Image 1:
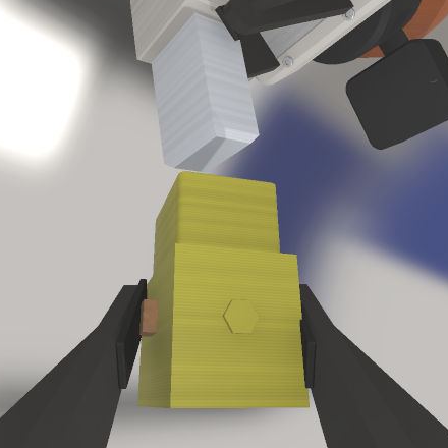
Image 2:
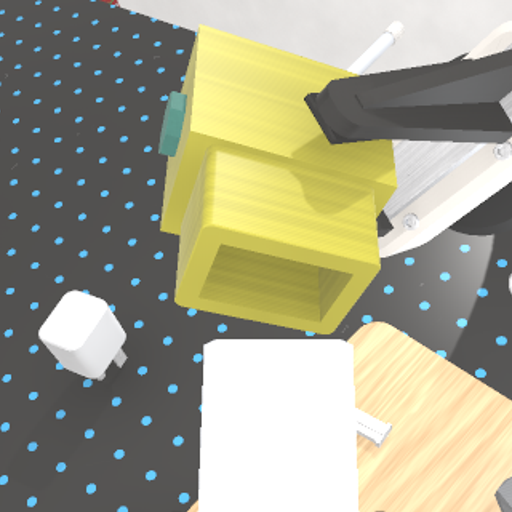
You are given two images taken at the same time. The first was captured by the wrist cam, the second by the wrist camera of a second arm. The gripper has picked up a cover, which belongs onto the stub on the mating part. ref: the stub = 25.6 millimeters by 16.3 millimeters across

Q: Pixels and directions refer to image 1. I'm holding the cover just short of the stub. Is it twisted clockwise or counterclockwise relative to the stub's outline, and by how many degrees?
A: Counterclockwise, 19 degrees.

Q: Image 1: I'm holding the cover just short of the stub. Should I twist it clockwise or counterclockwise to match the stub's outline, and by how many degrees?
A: Clockwise, 19 degrees.

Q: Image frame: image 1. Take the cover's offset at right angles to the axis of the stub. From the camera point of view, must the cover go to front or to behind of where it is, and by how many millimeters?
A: To behind, 0.9 mm

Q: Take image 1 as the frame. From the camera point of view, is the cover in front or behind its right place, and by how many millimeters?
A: In front, 0.9 mm

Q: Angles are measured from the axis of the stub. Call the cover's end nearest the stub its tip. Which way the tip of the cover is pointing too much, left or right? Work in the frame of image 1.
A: It points too much to the right.

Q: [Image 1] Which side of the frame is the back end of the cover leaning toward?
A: Left

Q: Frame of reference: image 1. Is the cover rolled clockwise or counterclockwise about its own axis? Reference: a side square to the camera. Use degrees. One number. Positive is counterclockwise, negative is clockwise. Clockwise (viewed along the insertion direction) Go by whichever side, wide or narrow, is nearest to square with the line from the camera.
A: -17

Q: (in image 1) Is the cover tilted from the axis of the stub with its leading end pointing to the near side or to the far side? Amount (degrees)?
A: 6° to the far side

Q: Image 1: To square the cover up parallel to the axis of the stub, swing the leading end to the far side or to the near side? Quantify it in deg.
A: 6° to the near side

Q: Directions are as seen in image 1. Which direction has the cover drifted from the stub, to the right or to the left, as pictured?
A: It has drifted to the left.

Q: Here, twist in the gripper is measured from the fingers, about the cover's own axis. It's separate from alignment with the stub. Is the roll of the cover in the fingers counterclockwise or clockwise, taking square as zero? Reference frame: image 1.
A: Clockwise
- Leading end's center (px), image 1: (210, 203)
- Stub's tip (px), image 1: (211, 156)
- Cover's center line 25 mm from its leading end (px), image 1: (210, 292)
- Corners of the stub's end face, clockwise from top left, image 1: (173, 168), (216, 136), (250, 143), (206, 172)
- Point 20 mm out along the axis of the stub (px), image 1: (221, 221)
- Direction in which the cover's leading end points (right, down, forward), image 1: [0.00, -0.91, 0.41]
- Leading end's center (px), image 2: (274, 286)
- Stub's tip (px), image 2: (278, 352)
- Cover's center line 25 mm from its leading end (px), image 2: (274, 192)
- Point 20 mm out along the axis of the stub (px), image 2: (278, 256)
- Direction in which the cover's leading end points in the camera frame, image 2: [0.00, 0.87, -0.50]
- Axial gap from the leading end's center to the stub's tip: 14.8 mm
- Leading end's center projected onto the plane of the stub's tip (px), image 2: (274, 356)
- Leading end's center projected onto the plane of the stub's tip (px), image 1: (202, 156)
